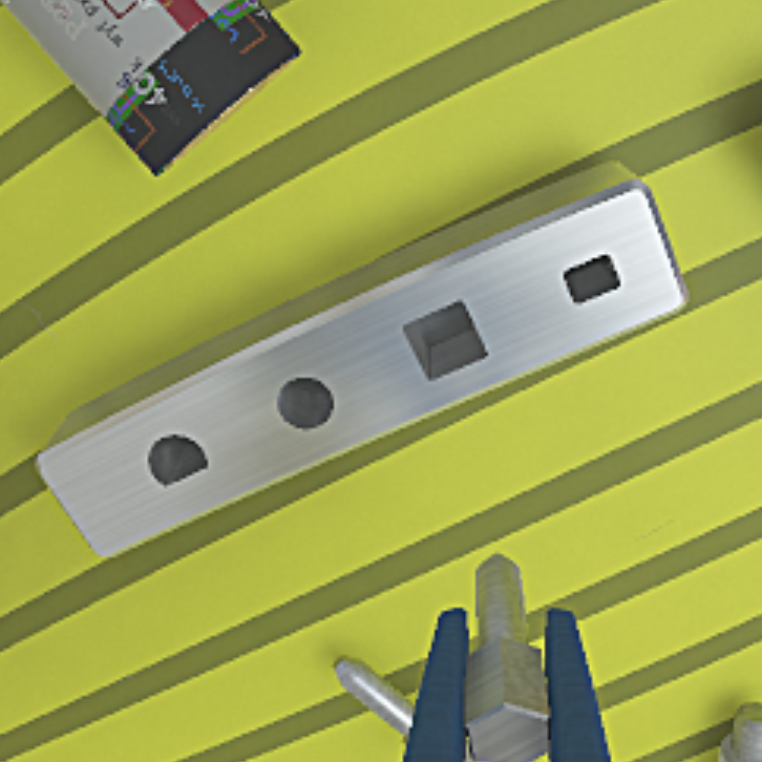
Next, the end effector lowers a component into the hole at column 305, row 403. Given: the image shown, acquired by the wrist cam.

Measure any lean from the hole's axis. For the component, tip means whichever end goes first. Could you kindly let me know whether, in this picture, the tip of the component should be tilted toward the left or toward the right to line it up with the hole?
The tip should be tilted toward the left.

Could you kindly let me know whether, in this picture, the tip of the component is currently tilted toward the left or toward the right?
The tip is tilted toward the right.

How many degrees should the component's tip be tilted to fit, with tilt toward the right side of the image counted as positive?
-3°

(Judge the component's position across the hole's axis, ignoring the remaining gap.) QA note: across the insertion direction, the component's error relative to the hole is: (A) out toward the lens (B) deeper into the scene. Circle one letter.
B

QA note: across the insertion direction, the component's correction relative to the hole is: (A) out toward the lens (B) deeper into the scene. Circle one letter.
A

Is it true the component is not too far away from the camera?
No

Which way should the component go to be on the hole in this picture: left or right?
left

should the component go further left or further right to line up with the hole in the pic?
further left
